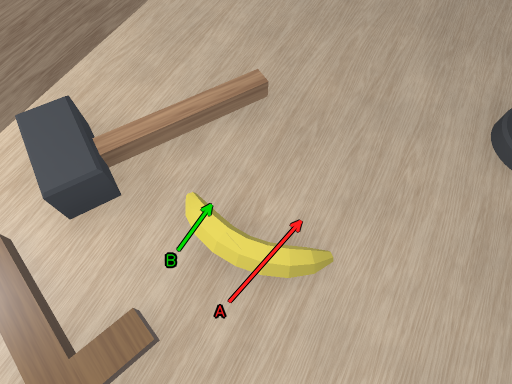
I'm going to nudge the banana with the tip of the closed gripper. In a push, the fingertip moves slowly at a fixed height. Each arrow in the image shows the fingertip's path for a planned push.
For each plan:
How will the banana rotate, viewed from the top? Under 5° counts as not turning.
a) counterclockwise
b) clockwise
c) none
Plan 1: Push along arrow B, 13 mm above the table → b
